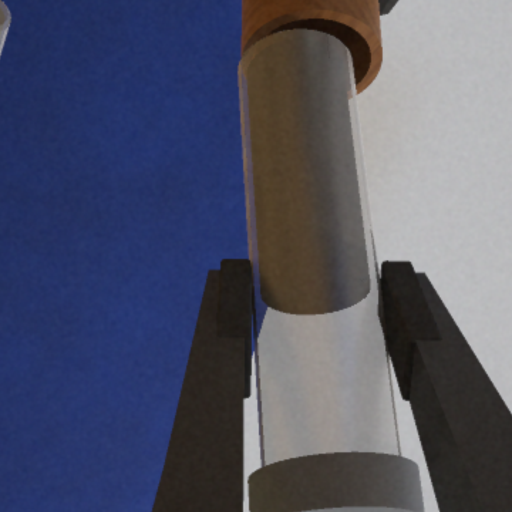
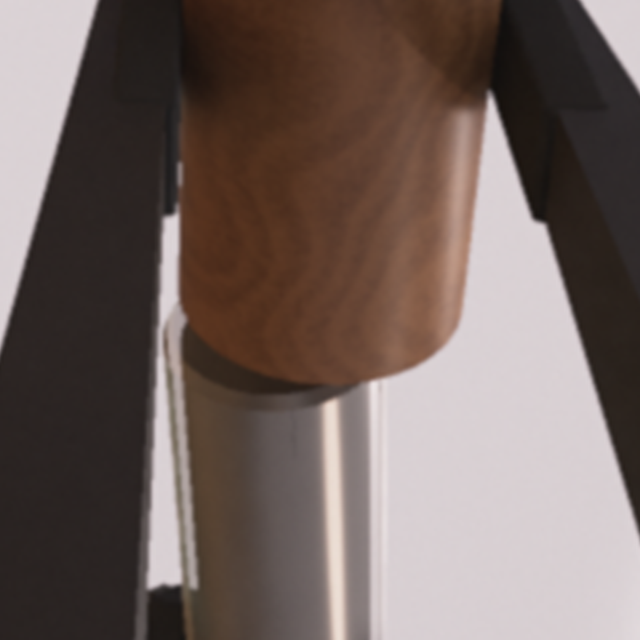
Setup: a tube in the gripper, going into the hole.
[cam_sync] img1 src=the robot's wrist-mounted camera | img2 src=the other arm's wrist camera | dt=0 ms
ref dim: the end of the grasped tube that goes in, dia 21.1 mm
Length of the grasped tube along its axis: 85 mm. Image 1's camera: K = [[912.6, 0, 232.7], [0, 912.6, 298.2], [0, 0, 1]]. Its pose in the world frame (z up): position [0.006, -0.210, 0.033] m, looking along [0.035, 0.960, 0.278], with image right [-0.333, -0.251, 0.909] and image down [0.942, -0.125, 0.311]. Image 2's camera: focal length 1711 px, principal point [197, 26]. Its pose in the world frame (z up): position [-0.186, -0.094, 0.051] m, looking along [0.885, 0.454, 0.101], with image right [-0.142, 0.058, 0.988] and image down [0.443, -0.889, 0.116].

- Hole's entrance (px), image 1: [311, 62]
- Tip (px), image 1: [294, 64]
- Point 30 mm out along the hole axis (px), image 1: [315, 193]
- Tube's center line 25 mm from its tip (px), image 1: [305, 179]
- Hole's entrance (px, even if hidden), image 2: [319, 289]
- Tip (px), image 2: [273, 325]
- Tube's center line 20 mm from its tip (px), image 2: [279, 480]
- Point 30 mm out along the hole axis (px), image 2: [303, 524]
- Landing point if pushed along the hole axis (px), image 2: [275, 297]
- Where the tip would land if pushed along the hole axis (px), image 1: [294, 51]

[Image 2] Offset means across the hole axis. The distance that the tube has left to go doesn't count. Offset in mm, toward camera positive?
2 mm

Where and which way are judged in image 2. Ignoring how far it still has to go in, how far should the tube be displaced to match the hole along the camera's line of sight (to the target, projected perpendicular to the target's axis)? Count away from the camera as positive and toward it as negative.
+2 mm

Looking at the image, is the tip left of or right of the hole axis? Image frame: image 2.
Left

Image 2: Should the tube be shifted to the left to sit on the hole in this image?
No

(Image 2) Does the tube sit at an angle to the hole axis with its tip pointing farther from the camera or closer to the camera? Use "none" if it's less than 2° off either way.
none

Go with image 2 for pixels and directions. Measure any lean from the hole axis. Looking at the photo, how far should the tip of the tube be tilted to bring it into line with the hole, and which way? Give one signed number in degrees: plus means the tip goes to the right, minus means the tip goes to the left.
4°

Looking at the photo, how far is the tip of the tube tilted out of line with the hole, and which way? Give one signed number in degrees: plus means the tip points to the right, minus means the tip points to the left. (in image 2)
-4°

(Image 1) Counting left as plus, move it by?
-3 mm

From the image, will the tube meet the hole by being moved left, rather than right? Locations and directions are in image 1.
No

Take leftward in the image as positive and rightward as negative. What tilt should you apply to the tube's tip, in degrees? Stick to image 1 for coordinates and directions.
-3°

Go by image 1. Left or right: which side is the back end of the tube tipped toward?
Right

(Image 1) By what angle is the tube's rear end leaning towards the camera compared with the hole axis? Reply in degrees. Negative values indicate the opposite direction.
-3

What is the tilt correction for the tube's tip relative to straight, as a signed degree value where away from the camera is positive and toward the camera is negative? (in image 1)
+3°

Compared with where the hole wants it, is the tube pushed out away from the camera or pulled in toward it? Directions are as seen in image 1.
Pulled in

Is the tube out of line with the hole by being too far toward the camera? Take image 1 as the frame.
Yes
